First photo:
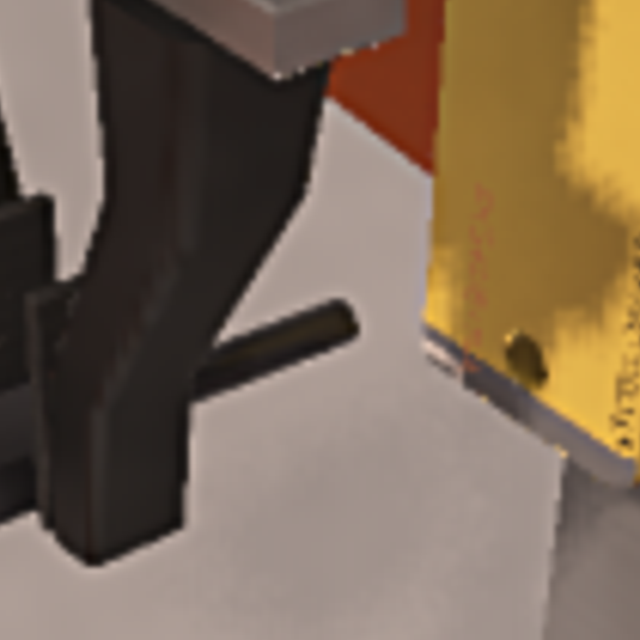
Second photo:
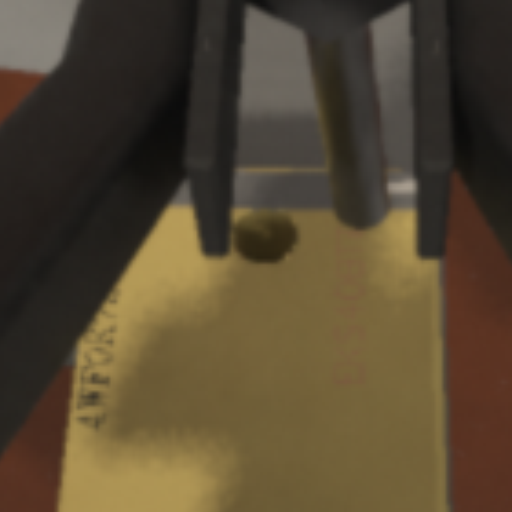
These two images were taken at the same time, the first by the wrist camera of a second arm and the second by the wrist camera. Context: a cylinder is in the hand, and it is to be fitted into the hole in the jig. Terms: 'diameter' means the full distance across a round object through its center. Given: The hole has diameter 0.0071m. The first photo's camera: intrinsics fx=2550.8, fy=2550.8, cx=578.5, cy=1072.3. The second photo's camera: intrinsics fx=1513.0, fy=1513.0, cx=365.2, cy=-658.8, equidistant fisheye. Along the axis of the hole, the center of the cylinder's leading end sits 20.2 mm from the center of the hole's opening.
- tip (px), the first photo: (342, 320)
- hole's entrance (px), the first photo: (525, 363)
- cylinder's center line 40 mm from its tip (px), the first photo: (72, 425)
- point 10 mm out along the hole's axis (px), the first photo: (464, 390)
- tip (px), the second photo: (361, 206)
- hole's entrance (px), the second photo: (264, 234)
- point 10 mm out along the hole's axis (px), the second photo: (259, 190)
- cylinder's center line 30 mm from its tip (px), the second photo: (340, 48)
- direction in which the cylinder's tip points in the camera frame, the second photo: [0.05, 0.85, 0.52]
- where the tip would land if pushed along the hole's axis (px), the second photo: (362, 295)
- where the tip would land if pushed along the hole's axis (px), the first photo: (470, 267)
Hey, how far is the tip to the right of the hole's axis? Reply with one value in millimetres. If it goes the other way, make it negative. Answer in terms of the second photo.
10.0
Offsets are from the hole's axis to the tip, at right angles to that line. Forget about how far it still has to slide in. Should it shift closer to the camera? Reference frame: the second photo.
No
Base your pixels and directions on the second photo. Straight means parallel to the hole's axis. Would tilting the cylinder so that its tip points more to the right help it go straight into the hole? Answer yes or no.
no
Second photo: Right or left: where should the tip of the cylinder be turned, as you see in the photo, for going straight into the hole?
left
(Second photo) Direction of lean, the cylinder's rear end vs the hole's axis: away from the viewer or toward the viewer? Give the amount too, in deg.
toward, 4°
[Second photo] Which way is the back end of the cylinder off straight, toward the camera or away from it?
Toward the camera, by 4°.
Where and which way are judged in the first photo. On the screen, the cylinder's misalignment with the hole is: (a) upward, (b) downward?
(a) upward
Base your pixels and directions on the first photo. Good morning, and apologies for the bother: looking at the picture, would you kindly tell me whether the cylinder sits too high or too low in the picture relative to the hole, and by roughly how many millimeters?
Too high, by 12.7 mm
